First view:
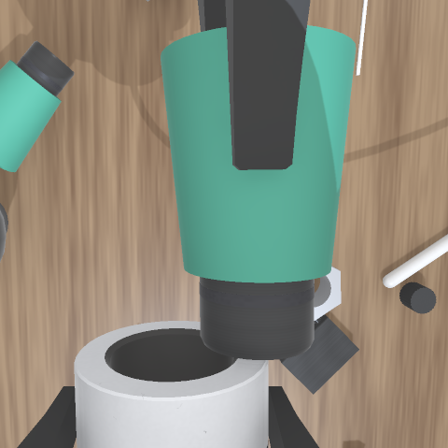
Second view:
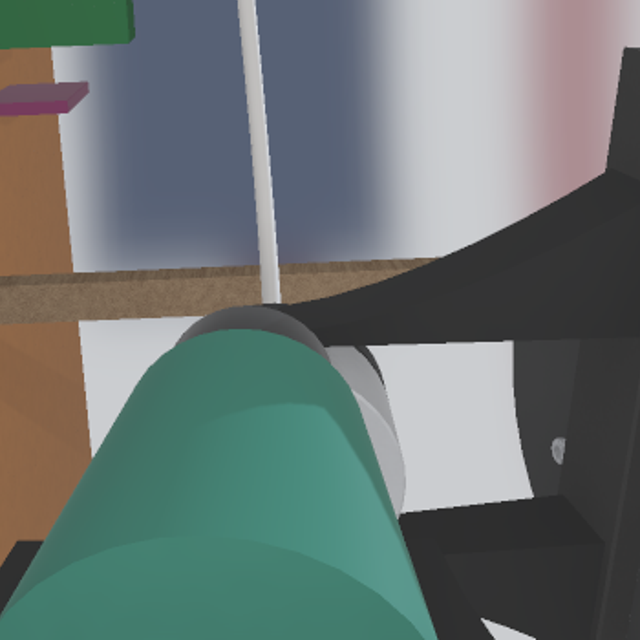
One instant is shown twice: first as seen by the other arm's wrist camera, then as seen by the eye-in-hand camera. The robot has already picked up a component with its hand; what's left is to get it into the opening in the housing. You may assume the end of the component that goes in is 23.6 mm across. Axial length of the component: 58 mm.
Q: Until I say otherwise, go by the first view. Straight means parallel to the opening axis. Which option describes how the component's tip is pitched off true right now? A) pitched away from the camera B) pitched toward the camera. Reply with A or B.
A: B
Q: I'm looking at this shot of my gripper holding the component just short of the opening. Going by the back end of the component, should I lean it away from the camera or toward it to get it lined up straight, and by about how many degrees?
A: Toward the camera, 2°
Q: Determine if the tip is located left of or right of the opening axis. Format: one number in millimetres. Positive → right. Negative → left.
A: 17.2
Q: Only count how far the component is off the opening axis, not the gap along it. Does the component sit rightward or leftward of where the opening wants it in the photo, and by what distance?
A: Rightward, 17.2 mm
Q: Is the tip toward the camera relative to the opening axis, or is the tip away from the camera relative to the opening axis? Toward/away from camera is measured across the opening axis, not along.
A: away
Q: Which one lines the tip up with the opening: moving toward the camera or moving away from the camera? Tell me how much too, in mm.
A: toward, 5.3 mm
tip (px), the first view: [256, 339]
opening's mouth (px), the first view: [172, 351]
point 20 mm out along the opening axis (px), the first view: [170, 252]
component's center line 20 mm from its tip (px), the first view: [255, 244]
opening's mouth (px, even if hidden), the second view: [276, 486]
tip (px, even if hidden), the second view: [249, 379]
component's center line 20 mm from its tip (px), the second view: [241, 461]
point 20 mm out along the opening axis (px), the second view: [276, 584]
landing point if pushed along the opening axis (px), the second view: [250, 377]
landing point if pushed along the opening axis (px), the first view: [256, 341]
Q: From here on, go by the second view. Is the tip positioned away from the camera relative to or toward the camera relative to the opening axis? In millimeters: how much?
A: toward, 17.6 mm
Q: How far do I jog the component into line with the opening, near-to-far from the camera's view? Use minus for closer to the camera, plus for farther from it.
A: +17.6 mm
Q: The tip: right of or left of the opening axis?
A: left
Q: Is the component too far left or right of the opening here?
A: left
